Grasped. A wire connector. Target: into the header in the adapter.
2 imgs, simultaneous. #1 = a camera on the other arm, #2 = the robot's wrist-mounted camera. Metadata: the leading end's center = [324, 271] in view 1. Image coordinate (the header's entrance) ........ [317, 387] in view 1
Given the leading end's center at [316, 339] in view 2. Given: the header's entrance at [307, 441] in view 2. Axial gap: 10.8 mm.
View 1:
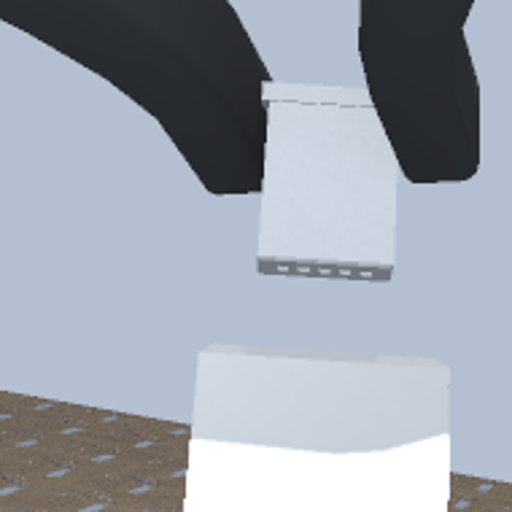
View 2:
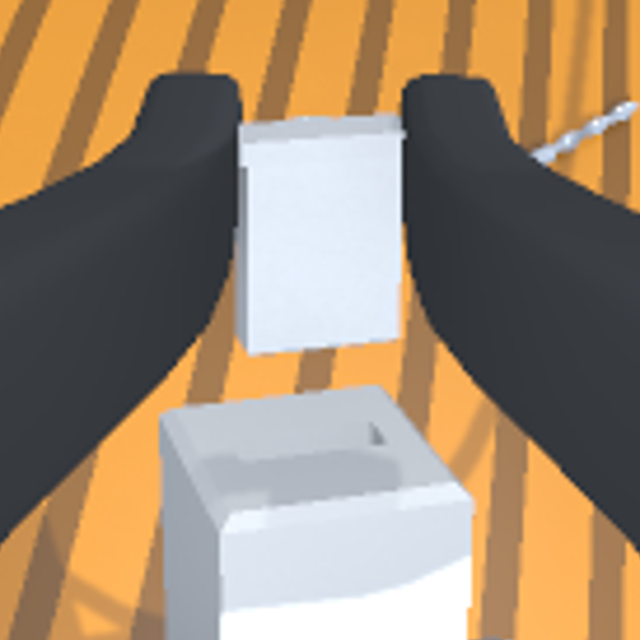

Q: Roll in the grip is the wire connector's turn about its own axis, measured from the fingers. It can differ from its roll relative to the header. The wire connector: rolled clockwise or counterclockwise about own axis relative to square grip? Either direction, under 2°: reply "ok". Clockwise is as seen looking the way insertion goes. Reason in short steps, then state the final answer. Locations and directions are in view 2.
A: Across its leading end, its midline runs from [241, 347] to [390, 331]
Square in the fingers, that would run from [239, 338] to [393, 340]
So it's rolled about 16° counterclockwise
=> Counterclockwise
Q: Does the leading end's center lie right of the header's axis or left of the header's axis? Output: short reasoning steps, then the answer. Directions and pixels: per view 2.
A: Leading end at [316, 339], header at [307, 441]
Gap along the axis ≈ 10.8 mm
Pushed straight in, it lands at [315, 453]
Its miss has a component of 8.3 px right
Scale that way ≈ 11.52 px/mm
Offset = 8.3 / 11.52 = 0.7 mm
=> Right
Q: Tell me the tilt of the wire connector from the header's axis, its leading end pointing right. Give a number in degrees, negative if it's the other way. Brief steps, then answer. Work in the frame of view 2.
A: Leading end at [316, 339]
10 mm back along its center line: [318, 228]
If it were straight, that would be at [317, 228]
The difference has a component of 0.7 px right
At about 12.2 px/mm, that's 0.7 / 12.2 = 0.1 mm
Its rear end leans asin(0.1 / 10) = 1° that way, so its leading end points left
=> -1
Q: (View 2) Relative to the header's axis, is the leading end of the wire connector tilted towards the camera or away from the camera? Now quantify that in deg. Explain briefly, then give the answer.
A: Leading end at [316, 339]
10 mm back along its center line: [318, 228]
If it were straight, that would be at [317, 228]
The difference has a component of 0.8 px towards the camera
At about 4.1 px/mm, that's 0.8 / 4.1 = 0.2 mm
Its rear end leans asin(0.2 / 10) = 1° that way, so its leading end points away from the camera
=> Away, 1°
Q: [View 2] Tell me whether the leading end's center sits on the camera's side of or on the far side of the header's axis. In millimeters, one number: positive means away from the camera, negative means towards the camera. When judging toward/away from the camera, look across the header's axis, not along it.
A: -2.4
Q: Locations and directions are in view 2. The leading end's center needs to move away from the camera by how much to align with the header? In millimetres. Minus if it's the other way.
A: 2.4
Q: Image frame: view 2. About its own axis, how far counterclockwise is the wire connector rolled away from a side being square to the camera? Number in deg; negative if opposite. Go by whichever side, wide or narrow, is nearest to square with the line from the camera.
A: 17
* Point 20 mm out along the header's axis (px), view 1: [327, 194]
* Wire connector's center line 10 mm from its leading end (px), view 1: [329, 176]
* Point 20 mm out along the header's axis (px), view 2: [308, 227]
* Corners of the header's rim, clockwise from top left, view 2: [226, 438], [370, 420], [388, 443], [240, 462]
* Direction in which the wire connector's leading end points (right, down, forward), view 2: [-0.03, 0.95, 0.32]
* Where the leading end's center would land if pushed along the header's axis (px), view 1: [318, 379]
